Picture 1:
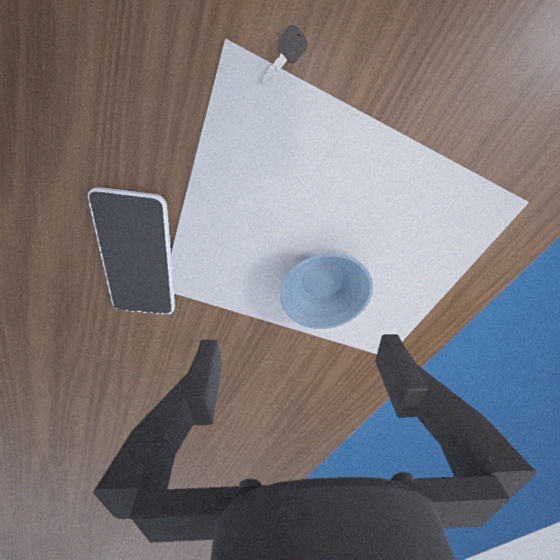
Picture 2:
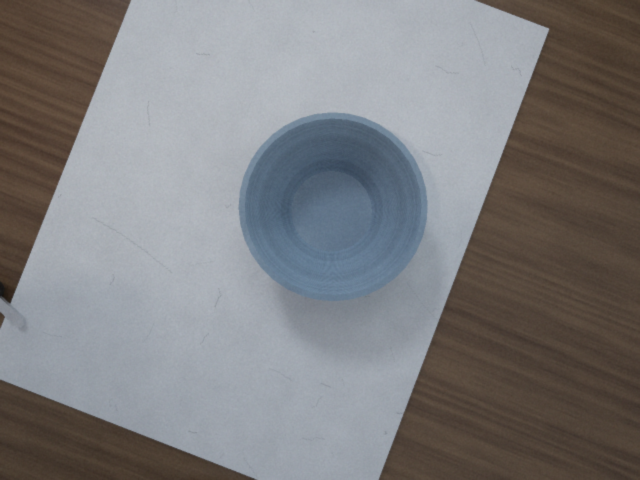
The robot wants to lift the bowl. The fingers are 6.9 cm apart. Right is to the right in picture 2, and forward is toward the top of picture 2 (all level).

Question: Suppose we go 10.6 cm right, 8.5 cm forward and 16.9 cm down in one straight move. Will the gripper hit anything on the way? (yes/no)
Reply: no
